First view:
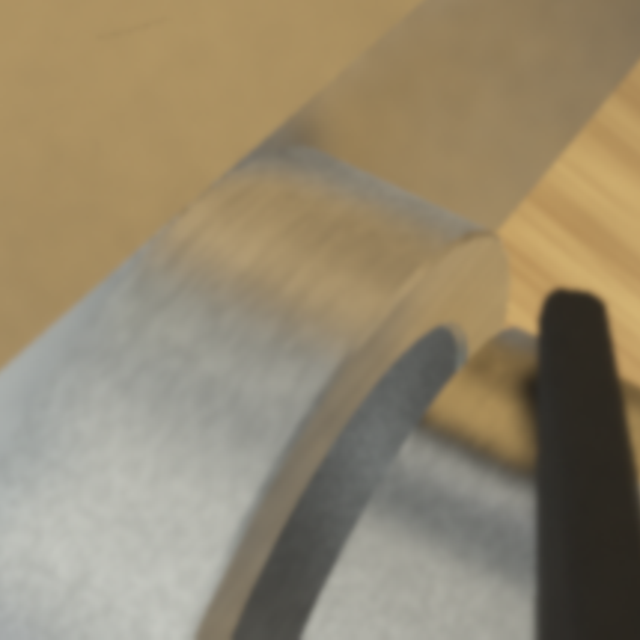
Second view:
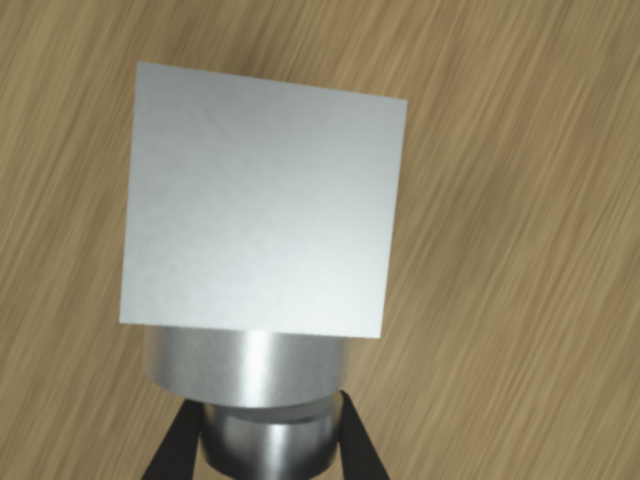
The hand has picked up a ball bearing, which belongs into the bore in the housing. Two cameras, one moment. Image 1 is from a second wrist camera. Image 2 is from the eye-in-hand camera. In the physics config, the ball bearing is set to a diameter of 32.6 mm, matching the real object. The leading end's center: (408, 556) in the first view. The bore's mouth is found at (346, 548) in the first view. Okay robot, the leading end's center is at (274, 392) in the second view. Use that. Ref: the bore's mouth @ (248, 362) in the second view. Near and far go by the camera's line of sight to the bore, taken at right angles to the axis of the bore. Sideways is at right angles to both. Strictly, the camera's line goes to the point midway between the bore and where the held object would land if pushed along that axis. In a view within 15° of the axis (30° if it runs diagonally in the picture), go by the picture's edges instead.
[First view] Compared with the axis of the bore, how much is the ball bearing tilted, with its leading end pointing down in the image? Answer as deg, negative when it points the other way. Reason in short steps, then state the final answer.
Leading end at (408, 556)
10 mm back along its center line: (542, 627)
If it were straight, that would be at (543, 625)
The difference has a component of 1.9 px down in the image
At about 16.73 px/mm, that's 1.9 / 16.73 = 0.1 mm
Its rear end leans asin(0.1 / 10) = 1° that way, so its leading end points up in the image
Answer: -1
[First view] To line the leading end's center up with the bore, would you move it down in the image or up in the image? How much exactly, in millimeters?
down, 1.4 mm
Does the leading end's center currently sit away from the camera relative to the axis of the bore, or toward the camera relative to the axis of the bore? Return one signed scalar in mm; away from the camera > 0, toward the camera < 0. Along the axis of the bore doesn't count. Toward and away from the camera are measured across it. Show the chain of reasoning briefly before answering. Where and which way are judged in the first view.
The first view: leading end at (408, 556), bore at (346, 548)
The second view: leading end at (274, 392), bore at (248, 362)
Let g be the gap along the axis, d the offset away from the first view's camera, and s the offset downward in the first view
s ≈ -1.4 mm
In the first view it looks 3.8 mm out along the axis: 0.97 g + 0.24 d = 3.8
In the second view it looks 6.6 mm across the axis (right is positive): -0.82 d - 0.57 s = 6.6
Solving: g = 5.7 mm, d = -7.1 mm
Answer: -7.1
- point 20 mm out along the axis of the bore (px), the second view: (241, 442)
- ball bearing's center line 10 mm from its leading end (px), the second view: (270, 432)
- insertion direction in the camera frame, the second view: [0.10, -0.99, -0.08]
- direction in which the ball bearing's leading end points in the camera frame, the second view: [0.10, -0.99, -0.07]
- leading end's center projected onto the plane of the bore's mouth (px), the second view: (276, 368)
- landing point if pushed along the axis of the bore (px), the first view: (334, 517)
